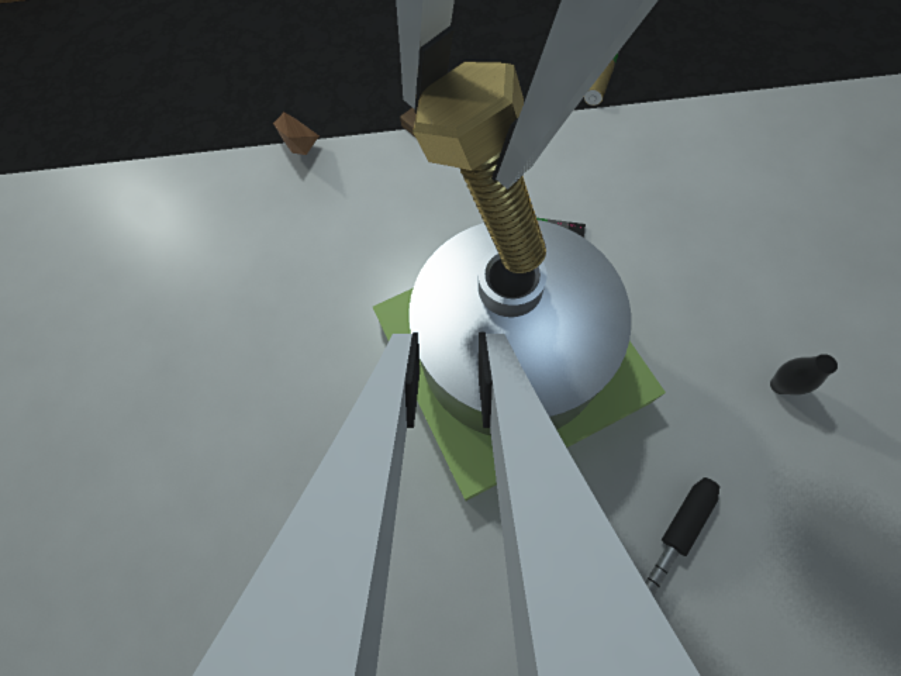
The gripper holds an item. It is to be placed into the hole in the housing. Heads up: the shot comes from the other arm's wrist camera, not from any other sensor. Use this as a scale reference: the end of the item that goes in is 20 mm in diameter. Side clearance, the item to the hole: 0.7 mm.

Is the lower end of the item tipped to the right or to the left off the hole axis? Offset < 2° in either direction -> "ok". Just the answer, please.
Right

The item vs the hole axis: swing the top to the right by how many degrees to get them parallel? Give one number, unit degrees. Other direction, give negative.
20.2

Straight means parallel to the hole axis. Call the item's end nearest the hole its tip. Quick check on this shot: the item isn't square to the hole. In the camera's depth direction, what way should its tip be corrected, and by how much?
Away from the camera, 5.8°

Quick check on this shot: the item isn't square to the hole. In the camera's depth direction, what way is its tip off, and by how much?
Toward the camera, 5.8°

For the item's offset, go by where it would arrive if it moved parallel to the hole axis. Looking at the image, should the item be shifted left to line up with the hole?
Yes

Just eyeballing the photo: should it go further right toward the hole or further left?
It should go further left.

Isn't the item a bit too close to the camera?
No

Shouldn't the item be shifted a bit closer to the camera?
Yes
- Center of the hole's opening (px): (512, 274)
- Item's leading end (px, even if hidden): (524, 255)
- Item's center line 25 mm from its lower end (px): (508, 215)
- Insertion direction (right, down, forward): [0.05, 0.37, 0.93]
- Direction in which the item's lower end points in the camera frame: [0.37, 0.48, 0.79]
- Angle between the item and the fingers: 32.7°
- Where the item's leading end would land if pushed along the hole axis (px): (521, 271)
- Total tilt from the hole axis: 21.0°
